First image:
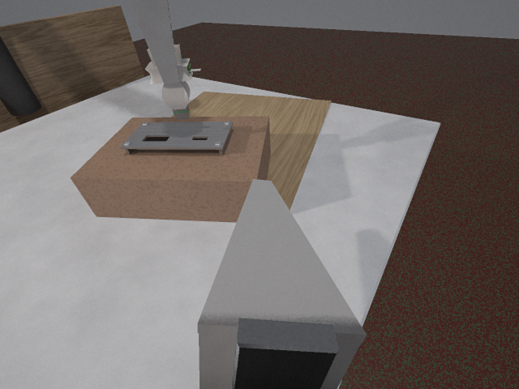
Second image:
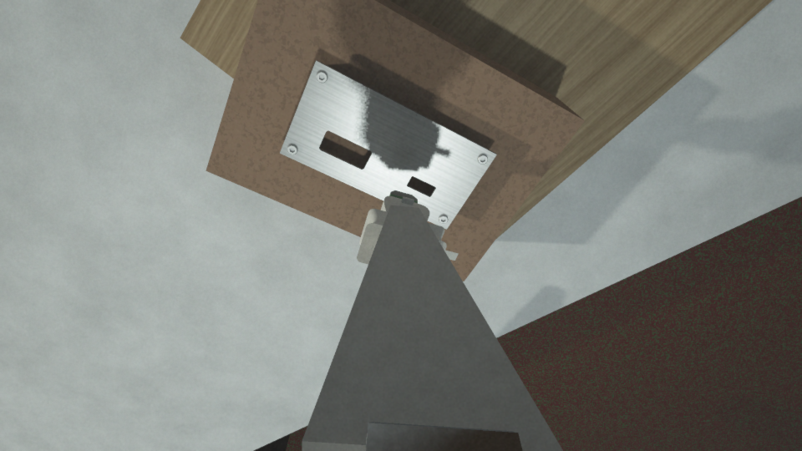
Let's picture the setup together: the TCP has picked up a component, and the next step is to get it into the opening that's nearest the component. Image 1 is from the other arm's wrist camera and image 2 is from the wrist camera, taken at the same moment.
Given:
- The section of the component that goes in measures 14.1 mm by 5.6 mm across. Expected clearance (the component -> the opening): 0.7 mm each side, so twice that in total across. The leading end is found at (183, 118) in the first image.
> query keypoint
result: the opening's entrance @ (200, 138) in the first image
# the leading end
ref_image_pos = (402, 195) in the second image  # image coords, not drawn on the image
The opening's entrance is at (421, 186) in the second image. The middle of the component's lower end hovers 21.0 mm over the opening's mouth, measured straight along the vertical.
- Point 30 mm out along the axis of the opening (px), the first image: (193, 109)
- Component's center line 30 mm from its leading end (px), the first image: (174, 86)
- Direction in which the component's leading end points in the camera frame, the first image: [0.06, 0.73, 0.69]
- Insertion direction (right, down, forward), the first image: [0.07, 0.75, 0.66]
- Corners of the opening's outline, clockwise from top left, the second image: (412, 175), (436, 187), (430, 197), (406, 186)
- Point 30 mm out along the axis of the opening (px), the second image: (423, 213)
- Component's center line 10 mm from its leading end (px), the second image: (402, 205)
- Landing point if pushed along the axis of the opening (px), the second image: (402, 178)
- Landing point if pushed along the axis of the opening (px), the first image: (188, 138)

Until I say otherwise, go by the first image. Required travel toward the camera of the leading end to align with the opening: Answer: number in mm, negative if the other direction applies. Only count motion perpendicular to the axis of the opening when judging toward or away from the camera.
4.4

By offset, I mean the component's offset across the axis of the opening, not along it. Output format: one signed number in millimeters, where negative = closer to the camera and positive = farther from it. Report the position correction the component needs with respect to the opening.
-4.4

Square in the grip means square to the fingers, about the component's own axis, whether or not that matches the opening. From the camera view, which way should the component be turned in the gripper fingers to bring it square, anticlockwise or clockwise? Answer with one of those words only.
anticlockwise

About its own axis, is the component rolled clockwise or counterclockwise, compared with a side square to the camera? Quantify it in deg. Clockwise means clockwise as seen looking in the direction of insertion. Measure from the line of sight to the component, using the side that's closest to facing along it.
Hard to tell from this view: probably between 33.0° clockwise and 2.0° clockwise. I'd look again from closer, or from another side.

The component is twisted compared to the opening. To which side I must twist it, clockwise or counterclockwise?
Clockwise

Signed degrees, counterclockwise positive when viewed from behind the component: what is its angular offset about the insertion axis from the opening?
+10.5

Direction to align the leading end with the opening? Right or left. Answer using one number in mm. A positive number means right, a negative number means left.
10.7

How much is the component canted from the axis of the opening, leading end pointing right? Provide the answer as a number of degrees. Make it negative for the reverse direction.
0.4
